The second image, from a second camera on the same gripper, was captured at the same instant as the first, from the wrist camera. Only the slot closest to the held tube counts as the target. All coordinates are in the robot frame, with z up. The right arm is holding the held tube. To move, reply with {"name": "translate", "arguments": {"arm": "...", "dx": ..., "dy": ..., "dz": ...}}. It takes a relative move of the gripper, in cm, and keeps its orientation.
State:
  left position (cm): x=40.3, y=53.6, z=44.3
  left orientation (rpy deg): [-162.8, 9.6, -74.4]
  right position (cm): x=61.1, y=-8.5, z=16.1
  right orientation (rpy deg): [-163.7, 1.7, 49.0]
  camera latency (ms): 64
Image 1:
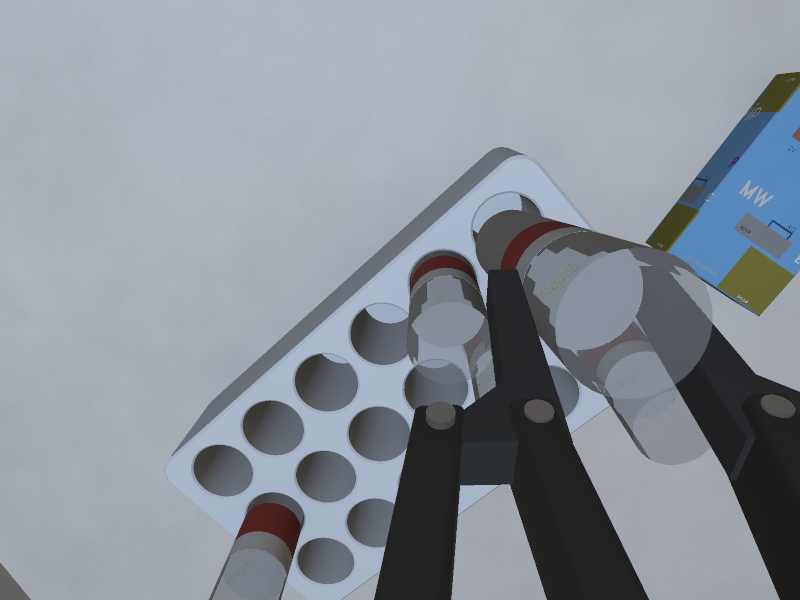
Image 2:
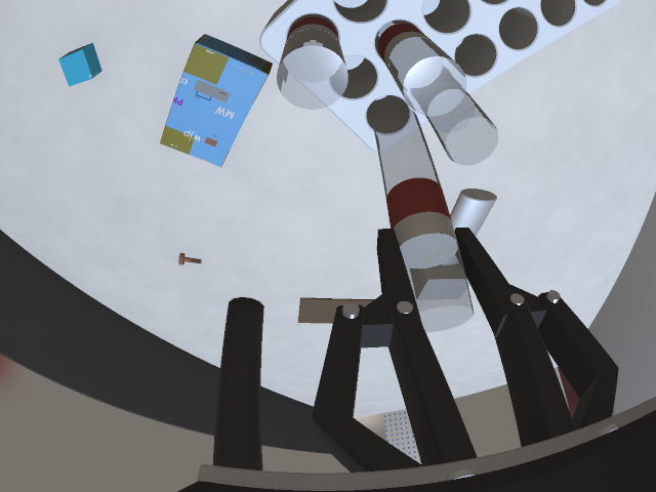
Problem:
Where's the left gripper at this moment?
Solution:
x=40.3, y=53.6, z=44.3
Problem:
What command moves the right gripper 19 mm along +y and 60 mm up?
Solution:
{"name": "translate", "arguments": {"arm": "right", "dx": 0.0, "dy": 1.9, "dz": 6.0}}
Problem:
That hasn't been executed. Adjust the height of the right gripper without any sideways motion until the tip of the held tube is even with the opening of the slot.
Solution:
{"name": "translate", "arguments": {"arm": "right", "dx": 0.0, "dy": 0.0, "dz": -1.6}}
